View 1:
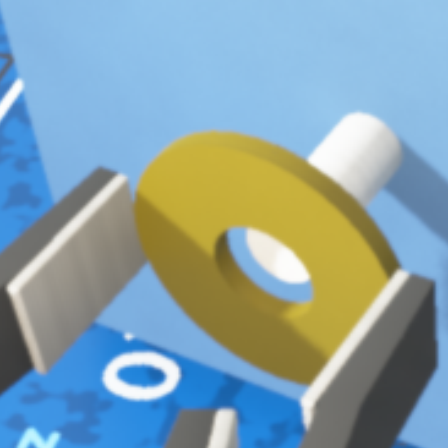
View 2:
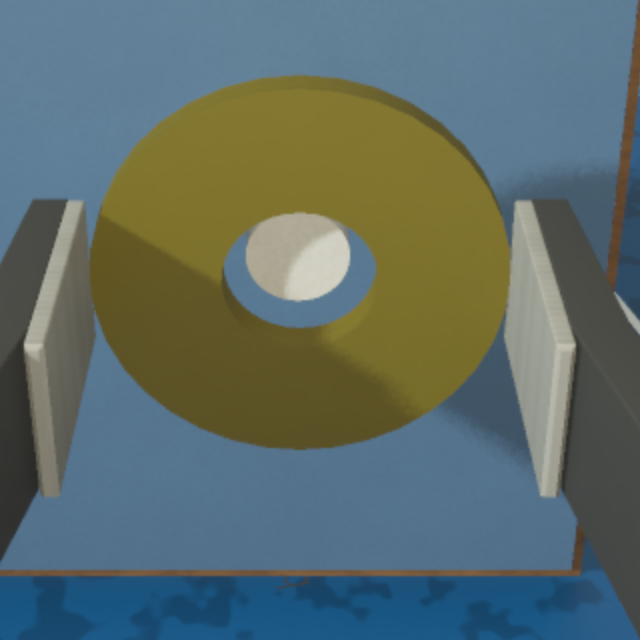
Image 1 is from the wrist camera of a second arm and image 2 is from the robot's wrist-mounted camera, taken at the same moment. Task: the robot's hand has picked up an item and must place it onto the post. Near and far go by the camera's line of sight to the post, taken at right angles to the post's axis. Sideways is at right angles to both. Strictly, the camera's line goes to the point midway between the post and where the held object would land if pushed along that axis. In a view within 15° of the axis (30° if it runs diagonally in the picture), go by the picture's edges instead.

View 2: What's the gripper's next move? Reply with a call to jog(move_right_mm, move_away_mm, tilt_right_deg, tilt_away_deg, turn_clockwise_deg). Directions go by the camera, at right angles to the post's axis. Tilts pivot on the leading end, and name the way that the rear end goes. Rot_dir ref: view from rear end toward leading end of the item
jog(-0.3, 0.0, 0, 0, 0)

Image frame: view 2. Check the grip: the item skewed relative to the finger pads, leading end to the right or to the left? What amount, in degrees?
0.0°
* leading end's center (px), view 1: [276, 257]
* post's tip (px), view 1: [280, 251]
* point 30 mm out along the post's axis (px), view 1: [178, 371]
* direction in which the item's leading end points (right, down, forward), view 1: [0.46, -0.66, 0.59]
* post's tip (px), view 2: [297, 256]
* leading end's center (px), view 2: [300, 263]
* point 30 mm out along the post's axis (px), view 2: [297, 404]
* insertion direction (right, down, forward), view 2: [0.00, -0.45, 0.89]
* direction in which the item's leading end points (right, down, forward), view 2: [0.00, -0.45, 0.89]
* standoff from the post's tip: 2 mm
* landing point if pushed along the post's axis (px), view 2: [300, 256]
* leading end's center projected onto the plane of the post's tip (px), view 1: [281, 251]
